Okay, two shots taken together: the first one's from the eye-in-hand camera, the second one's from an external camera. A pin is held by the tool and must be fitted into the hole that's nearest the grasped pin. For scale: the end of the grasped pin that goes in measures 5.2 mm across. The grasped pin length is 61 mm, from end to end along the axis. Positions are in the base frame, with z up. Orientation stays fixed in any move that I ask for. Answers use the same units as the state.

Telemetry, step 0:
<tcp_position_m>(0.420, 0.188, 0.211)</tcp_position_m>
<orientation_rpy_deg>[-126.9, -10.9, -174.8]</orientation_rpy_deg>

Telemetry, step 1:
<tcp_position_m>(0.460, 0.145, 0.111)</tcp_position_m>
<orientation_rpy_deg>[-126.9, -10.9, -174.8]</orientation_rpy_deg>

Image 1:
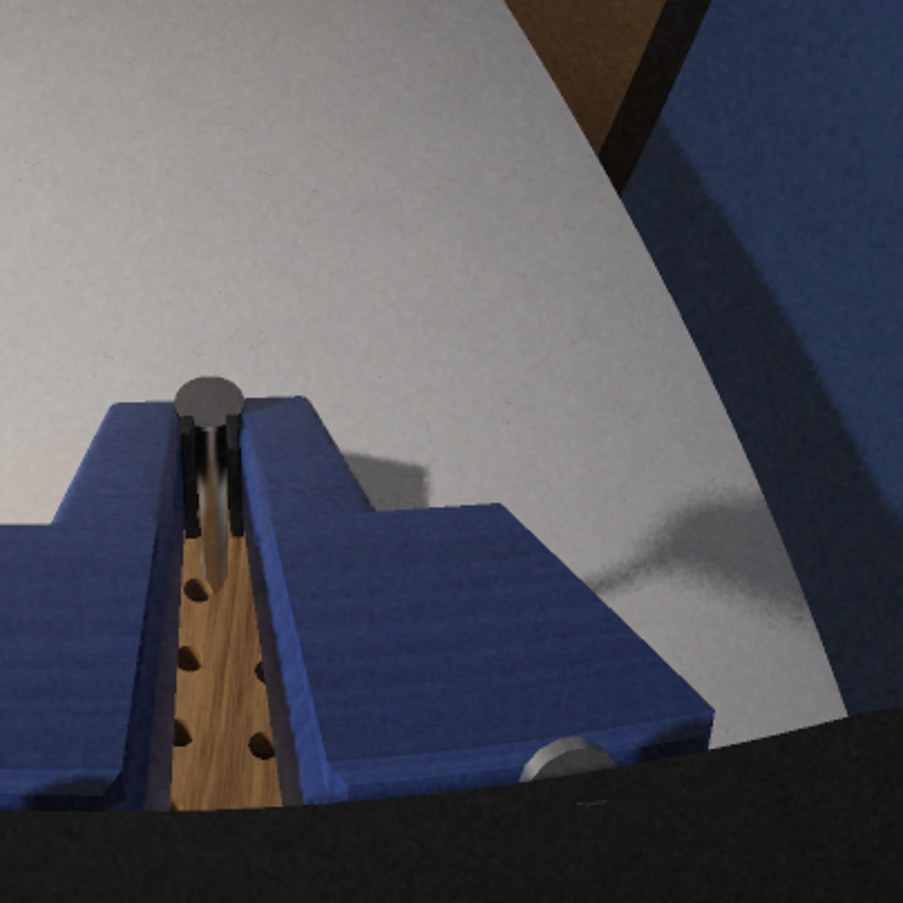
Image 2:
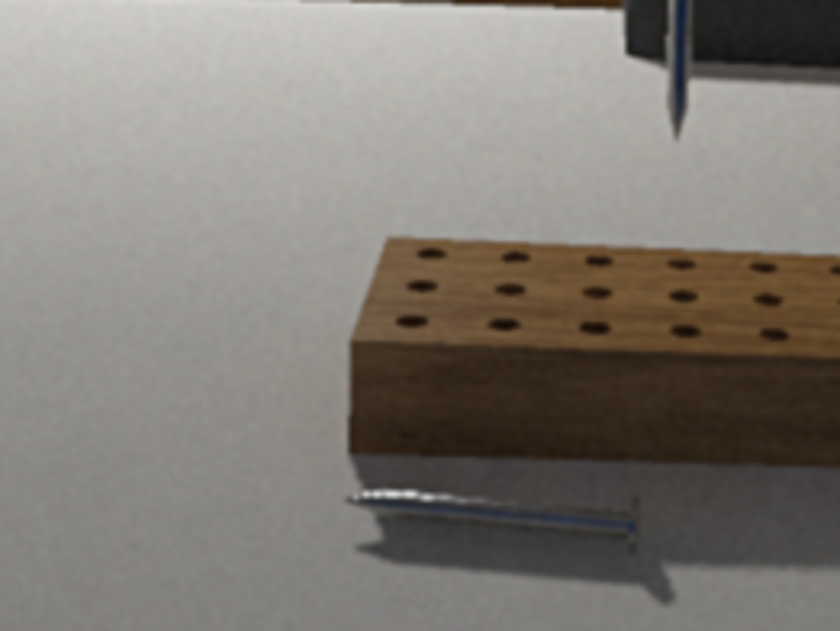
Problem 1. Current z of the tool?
0.111 m
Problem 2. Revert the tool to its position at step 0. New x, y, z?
(0.420, 0.188, 0.211)
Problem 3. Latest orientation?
[-126.9, -10.9, -174.8]
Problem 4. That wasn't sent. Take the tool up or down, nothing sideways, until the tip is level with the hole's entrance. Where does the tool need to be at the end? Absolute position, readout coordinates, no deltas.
(0.460, 0.145, 0.072)
